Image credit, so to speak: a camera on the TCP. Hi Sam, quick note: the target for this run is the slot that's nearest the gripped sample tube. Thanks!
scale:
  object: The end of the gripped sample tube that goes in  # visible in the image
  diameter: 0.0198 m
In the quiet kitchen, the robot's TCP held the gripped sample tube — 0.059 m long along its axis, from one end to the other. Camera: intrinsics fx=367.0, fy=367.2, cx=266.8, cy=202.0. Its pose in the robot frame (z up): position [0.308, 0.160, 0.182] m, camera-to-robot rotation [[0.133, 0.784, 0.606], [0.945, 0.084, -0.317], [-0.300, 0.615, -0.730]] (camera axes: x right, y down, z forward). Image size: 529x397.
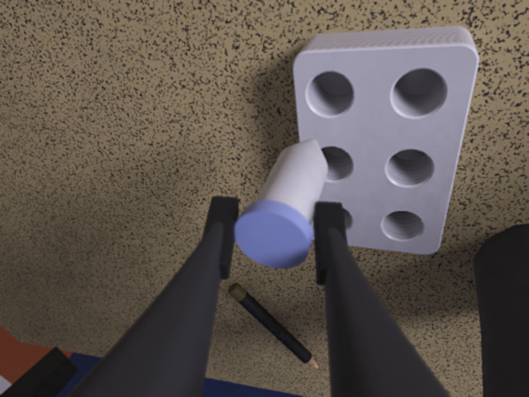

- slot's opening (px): (329, 95)
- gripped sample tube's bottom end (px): (312, 143)
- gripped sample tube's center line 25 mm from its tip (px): (297, 177)
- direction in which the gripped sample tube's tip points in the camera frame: [0.30, -0.61, 0.73]
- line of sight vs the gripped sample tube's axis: 32 deg
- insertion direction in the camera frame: [0.30, -0.61, 0.73]
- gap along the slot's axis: 35.8 mm
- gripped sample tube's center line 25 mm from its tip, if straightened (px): (297, 177)
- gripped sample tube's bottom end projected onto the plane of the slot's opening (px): (327, 107)

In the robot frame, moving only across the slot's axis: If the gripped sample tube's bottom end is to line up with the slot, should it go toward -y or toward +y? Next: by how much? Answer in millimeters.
1.2 mm +y

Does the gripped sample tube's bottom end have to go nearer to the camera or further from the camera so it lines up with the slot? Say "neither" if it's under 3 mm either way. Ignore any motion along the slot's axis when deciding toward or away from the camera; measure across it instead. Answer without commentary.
nearer

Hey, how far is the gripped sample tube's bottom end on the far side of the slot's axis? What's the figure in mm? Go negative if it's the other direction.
6.2

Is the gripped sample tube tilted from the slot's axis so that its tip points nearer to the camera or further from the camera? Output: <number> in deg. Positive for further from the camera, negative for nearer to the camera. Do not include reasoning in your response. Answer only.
0

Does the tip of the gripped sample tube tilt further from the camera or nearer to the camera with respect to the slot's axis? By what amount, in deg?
0 deg

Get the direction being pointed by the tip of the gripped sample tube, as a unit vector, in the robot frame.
[0.00, 0.00, -1.00]

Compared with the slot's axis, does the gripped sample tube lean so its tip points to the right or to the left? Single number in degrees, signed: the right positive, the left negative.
0
